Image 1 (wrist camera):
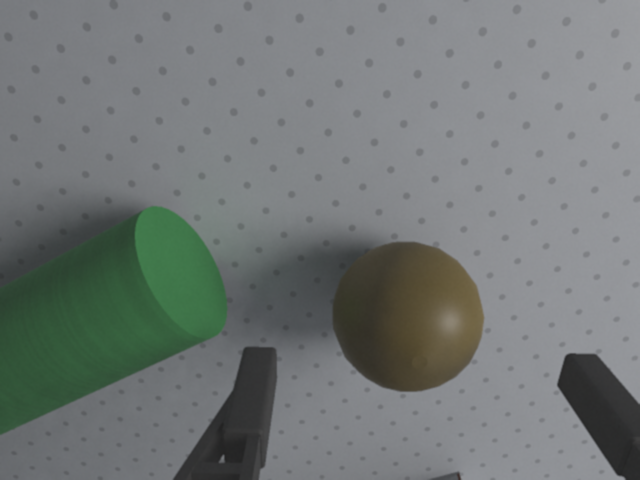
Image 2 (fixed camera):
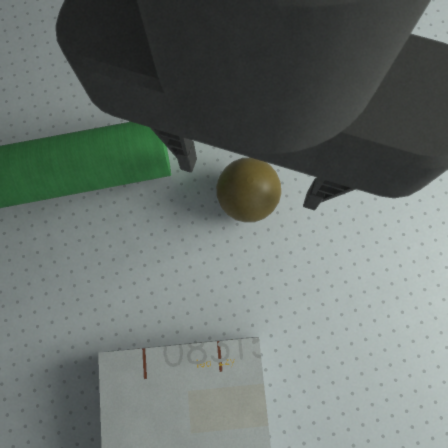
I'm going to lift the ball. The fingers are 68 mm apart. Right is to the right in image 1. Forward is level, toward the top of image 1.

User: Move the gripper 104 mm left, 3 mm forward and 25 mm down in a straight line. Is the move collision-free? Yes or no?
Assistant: No
